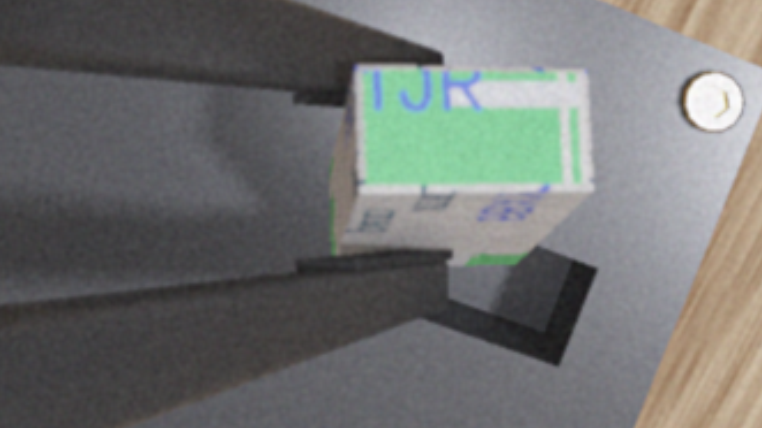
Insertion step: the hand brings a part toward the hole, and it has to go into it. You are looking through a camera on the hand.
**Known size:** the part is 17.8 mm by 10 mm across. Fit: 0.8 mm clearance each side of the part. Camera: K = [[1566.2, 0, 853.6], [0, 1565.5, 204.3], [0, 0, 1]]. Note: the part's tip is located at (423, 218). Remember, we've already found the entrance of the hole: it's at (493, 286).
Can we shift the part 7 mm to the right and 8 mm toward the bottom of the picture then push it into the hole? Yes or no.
No. Tilt the part's back end 7 deg to the left and 15 deg toward the bottom of the picture, pivoting on its tip. Roll it 22 deg clockwise, as seen from its back end. Then make that move, and push it straight in.
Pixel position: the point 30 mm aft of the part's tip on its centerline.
(462, 153)
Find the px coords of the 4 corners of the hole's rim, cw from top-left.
(425, 203), (598, 268), (558, 367), (384, 306)
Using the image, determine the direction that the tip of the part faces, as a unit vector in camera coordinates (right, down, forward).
[-0.36, 0.19, 0.91]
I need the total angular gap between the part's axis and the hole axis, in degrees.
17 deg
